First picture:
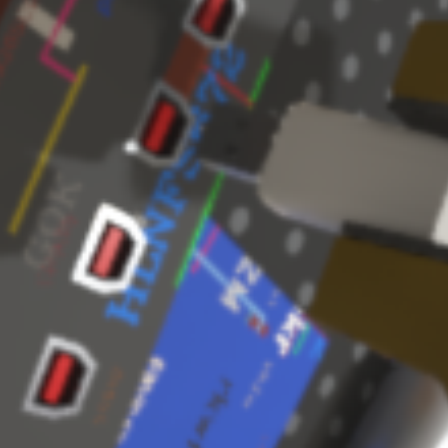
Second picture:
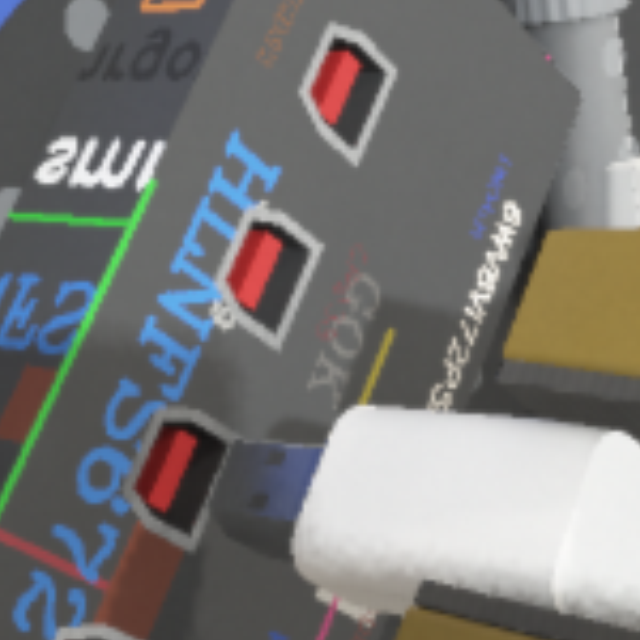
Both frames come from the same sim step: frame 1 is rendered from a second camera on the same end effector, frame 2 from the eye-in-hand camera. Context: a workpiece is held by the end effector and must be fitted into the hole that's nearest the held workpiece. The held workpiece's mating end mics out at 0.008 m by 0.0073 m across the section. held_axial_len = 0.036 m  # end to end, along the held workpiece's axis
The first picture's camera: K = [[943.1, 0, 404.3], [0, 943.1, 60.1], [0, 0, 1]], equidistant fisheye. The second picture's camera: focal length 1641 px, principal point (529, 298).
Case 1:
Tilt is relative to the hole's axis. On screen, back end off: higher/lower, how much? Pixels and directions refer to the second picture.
Higher, 3°
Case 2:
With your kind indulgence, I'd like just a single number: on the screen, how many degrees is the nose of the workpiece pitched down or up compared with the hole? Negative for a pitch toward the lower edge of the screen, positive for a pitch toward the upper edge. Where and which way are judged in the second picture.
-3°
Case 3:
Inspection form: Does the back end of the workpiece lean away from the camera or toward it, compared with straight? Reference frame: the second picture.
The back end leans 5° toward the camera.
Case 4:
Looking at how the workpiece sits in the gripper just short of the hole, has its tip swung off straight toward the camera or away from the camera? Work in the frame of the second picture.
Its tip has swung 5° away from the camera.
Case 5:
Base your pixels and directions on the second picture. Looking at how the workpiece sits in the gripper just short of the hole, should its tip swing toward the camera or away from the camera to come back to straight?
Its tip should swing 5° toward the camera.
